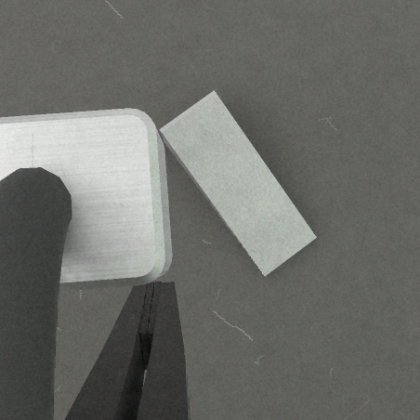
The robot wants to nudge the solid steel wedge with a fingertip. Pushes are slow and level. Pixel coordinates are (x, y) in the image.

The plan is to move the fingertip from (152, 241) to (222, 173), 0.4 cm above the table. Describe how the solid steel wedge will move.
It slides along with almost no turn.
